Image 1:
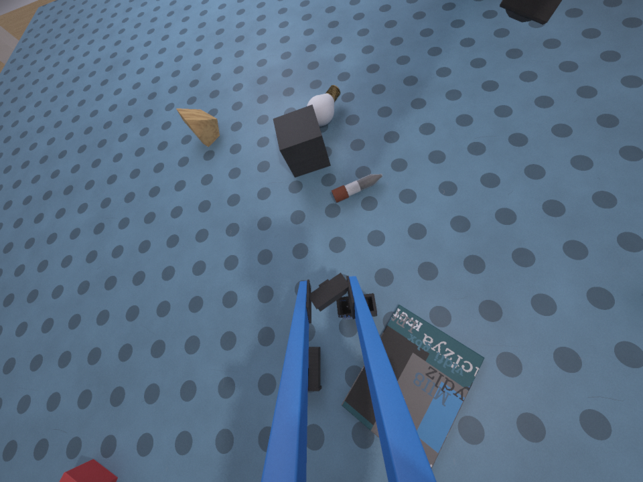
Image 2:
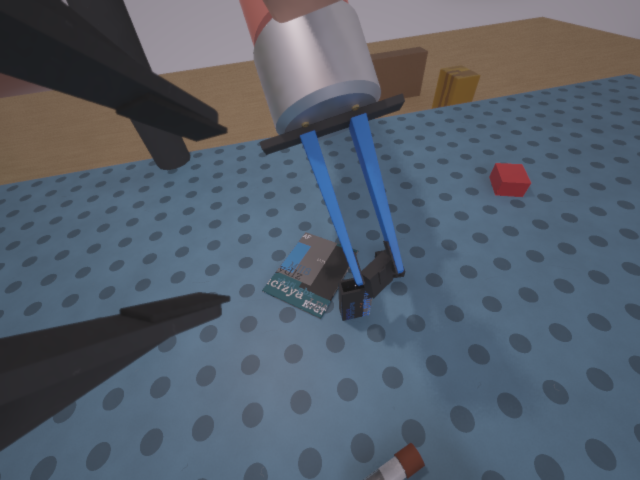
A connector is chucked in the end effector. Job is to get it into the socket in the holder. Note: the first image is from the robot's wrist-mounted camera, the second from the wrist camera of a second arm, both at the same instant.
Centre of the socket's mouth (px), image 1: x=356, y=305
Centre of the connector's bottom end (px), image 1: x=329, y=297
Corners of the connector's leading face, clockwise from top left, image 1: x=313, y=300, x=339, y=282, x=346, y=293, x=320, y=311
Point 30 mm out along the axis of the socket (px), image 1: x=351, y=301
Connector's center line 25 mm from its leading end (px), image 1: x=329, y=291
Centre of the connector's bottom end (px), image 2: x=379, y=286
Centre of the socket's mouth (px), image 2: x=355, y=284
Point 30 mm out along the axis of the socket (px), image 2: x=356, y=261
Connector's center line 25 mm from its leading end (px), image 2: x=376, y=268
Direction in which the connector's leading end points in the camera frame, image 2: [0.23, 0.62, 0.75]
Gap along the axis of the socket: 1.9 mm
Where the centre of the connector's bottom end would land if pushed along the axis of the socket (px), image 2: x=378, y=287
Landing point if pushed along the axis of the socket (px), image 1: x=330, y=297

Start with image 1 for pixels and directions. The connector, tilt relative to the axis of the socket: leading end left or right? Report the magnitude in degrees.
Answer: Left, 9°

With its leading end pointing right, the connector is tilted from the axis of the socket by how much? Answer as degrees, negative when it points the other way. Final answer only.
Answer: -9

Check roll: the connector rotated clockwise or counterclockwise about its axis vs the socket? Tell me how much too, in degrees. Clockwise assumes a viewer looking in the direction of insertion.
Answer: Counterclockwise, 29°

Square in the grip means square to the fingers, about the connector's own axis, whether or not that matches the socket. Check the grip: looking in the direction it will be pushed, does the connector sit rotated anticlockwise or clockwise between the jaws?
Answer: It sits rotated anticlockwise between the jaws.

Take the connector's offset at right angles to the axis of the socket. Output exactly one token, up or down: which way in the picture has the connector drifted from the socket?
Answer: up

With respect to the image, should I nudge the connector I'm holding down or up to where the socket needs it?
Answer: down

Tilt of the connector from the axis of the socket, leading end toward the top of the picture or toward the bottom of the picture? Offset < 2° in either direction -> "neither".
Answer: neither
